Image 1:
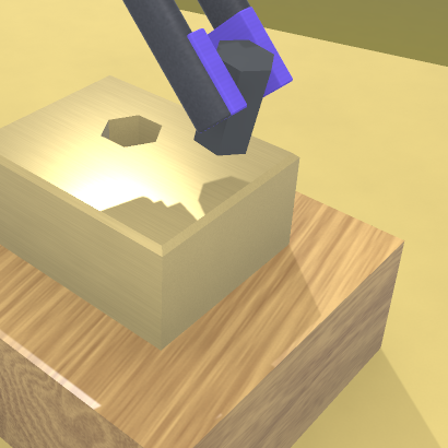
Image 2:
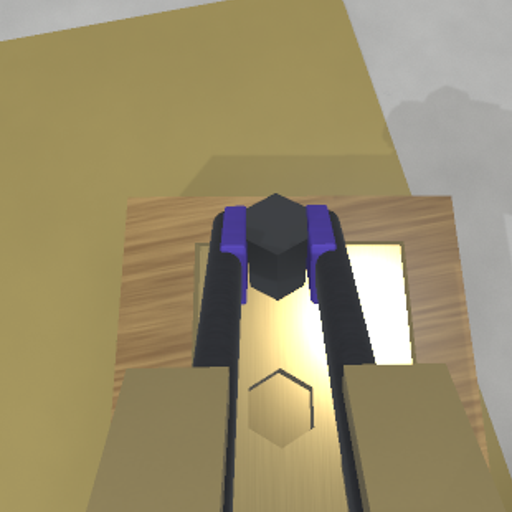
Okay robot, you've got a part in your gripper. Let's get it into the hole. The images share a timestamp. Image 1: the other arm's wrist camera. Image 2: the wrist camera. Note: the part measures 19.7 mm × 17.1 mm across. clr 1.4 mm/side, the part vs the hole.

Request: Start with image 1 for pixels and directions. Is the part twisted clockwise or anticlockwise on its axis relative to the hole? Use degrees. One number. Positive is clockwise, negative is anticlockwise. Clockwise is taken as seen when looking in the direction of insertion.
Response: 0
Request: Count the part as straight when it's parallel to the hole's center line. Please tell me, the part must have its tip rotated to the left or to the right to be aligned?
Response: To the right.
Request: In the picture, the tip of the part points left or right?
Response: left
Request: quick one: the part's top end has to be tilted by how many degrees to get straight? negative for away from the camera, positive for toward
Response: -5°
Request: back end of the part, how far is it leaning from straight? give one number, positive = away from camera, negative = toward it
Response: -5°
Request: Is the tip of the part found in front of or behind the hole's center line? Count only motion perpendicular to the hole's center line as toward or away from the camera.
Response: in front
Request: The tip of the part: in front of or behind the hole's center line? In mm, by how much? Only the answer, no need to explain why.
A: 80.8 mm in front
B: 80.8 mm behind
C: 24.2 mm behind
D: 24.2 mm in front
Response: D
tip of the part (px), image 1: (221, 138)
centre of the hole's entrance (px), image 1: (131, 130)
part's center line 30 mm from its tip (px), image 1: (243, 59)
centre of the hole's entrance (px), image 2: (281, 407)
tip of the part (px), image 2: (277, 271)
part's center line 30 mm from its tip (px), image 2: (276, 225)
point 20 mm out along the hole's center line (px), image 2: (284, 401)
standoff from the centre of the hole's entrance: 12.4 mm
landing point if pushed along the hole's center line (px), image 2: (275, 280)
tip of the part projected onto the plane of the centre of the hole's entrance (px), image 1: (219, 170)
